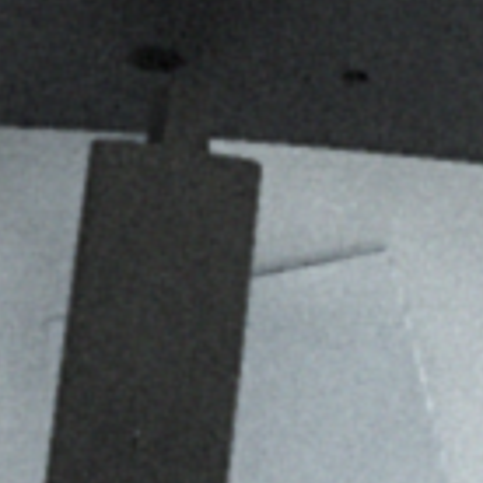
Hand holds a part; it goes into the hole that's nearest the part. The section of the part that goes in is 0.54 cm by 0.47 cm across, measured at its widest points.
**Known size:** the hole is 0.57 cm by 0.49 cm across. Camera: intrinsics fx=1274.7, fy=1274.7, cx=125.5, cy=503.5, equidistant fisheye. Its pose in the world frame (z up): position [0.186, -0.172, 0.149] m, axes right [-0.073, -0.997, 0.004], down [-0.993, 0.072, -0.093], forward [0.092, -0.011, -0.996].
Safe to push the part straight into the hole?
No. Tilt the part's back end 3.3° right, pivoting on its tip. Turn it 3.9° counterclockwise, as seen from its back end. Shift the part 2.6 mm left and 2.1 mm closer to the camera. Then slide it straight in.
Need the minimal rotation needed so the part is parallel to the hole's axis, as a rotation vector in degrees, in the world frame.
[0, 0, 3]
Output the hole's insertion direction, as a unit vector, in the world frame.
[0.99, -0.14, 0.00]
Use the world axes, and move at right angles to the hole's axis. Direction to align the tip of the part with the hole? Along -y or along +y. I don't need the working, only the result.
+y
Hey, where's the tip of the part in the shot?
(184, 92)
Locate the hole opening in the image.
(155, 60)
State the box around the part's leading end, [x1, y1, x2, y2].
[154, 79, 213, 104]
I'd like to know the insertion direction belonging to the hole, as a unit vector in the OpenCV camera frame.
[0.06, -0.99, 0.09]
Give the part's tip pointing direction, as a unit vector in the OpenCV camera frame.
[0.12, -0.99, 0.09]
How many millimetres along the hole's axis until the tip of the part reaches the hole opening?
1.9 mm
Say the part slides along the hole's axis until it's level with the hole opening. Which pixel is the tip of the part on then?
(185, 72)
